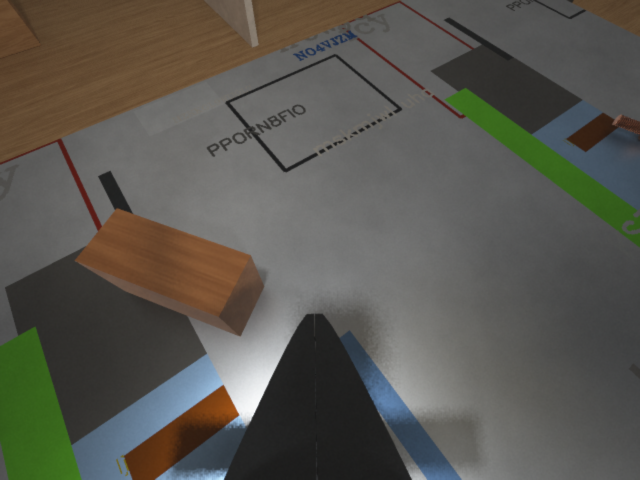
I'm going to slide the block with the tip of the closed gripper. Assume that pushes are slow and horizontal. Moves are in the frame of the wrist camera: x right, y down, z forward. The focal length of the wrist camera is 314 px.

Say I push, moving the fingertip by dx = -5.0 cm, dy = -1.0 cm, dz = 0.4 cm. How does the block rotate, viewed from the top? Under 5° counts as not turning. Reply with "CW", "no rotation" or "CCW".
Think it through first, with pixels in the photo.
The push goes from (314, 325) to (210, 303).
In the photo, it goes mostly left.
The center of mass is at (181, 275).
The push's line passes below the center of mass.
Pushing left, below the center of mass, turns it clockwise.
Answer: CW
